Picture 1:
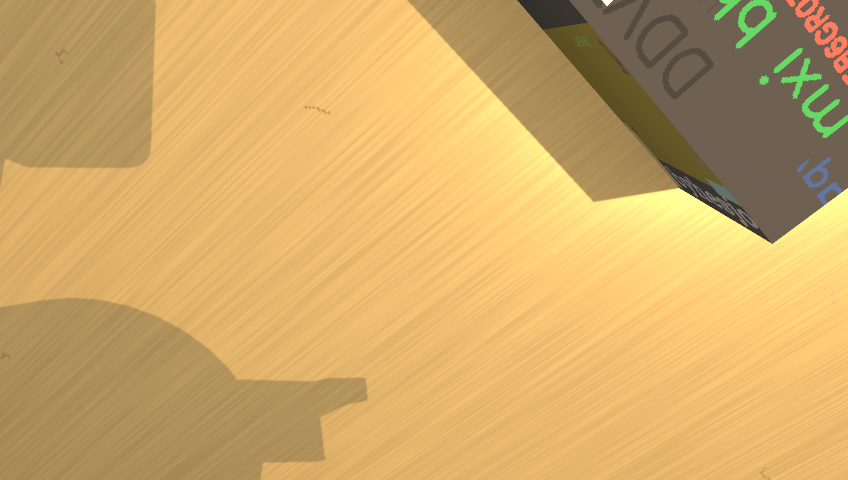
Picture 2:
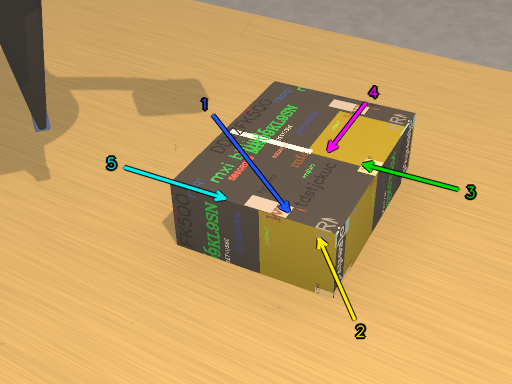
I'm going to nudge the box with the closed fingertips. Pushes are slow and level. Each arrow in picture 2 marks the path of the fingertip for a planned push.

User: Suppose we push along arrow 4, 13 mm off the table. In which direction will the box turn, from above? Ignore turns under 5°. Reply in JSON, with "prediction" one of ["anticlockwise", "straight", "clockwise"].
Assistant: {"prediction": "straight"}
